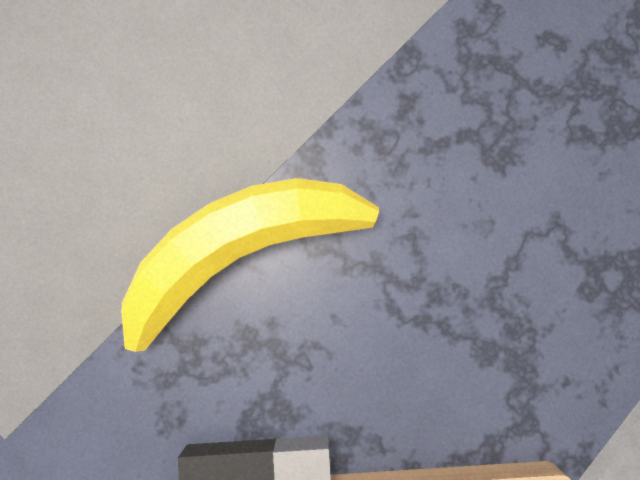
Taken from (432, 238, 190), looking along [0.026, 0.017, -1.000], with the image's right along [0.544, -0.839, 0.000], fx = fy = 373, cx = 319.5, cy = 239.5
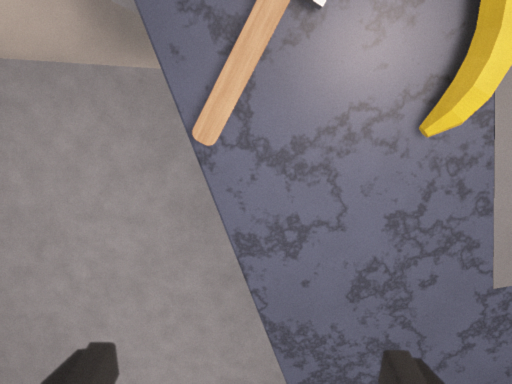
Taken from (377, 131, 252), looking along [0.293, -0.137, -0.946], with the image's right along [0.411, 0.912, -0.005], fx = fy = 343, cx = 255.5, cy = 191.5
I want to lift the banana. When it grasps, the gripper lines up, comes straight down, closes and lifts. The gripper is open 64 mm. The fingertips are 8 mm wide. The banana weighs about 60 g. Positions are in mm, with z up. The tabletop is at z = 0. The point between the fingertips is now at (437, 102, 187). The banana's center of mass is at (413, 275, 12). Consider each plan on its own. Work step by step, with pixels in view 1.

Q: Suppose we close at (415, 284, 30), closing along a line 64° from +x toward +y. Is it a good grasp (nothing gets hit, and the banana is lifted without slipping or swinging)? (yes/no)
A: Open fingertips: (170, 163) and (246, 289)
Their height above the table: 30 mm
Way in: clear.
Between the pads: nothing. They close 4 mm short of it.
Answer: no

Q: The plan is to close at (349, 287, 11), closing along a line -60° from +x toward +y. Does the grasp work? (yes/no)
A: Open fingertips: (72, 337) and (206, 344)
Their height above the table: 11 mm
Way in: clear.
The fingers overlap it by 4 mm from their tips.
They meet a corner or a slope.
That's too steep for friction to hold.
Answer: no
